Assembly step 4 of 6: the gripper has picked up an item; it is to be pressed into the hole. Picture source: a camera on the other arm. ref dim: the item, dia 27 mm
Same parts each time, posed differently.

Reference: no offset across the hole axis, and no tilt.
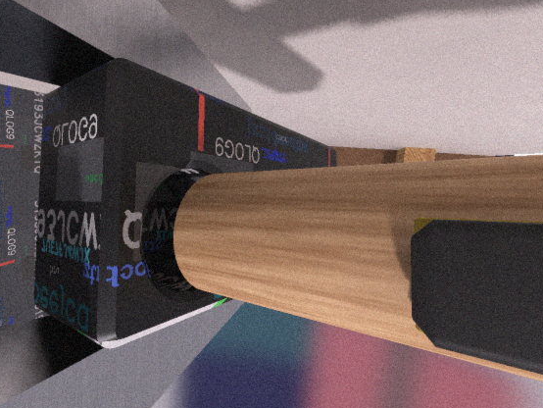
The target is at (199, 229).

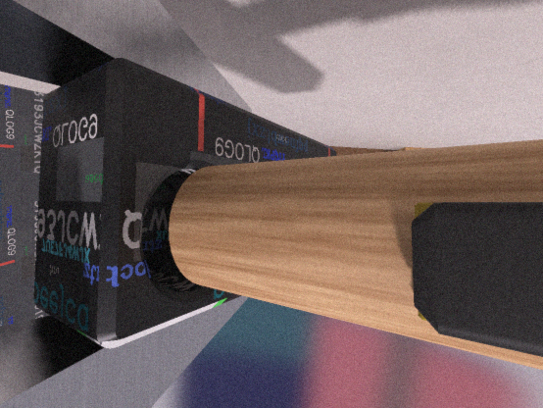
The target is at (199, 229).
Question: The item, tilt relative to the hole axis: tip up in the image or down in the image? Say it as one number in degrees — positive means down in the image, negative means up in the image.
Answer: 0
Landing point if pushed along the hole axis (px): (195, 223)
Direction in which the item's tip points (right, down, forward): [-0.80, 0.02, 0.59]

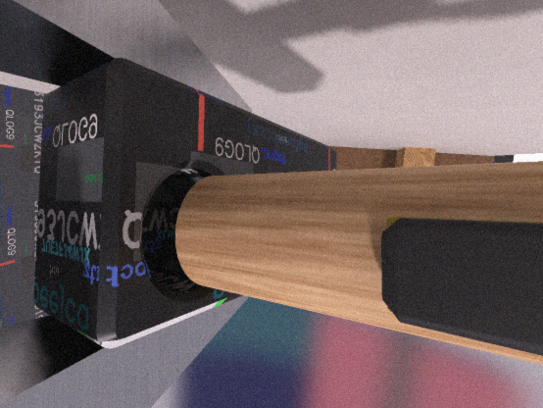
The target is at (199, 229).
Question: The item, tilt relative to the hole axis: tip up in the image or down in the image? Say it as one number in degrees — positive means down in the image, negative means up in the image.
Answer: 0
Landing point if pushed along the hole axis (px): (207, 229)
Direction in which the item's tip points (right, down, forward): [-0.83, 0.01, 0.56]

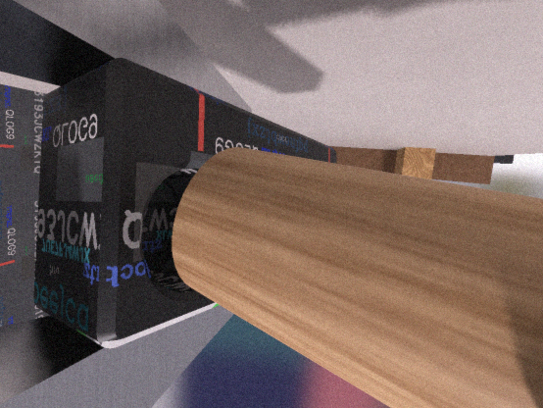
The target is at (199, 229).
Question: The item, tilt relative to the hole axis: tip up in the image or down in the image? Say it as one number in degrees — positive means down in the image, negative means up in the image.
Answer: -13
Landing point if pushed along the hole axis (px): (167, 214)
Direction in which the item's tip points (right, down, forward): [-0.78, -0.21, 0.58]

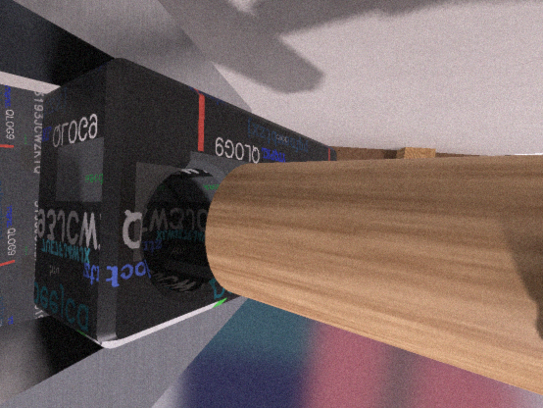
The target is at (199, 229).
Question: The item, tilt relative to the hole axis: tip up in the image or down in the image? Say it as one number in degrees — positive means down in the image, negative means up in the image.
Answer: -3
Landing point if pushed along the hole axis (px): (196, 222)
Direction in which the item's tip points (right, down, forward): [-0.78, -0.02, 0.63]

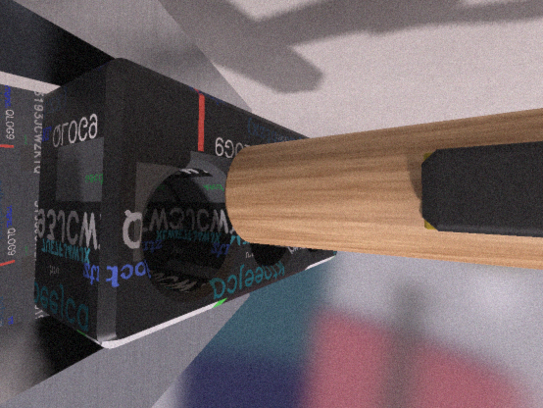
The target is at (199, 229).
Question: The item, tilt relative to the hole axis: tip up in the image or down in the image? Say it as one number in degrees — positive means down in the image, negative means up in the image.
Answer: 1
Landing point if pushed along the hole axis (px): (239, 194)
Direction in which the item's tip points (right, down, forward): [-0.82, 0.03, 0.57]

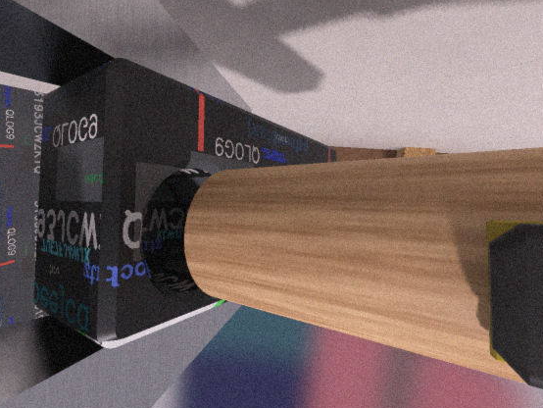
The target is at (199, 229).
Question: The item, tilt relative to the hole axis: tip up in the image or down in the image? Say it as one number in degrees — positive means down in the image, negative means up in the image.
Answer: 0
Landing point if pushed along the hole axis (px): (191, 228)
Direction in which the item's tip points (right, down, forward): [-0.80, 0.02, 0.61]
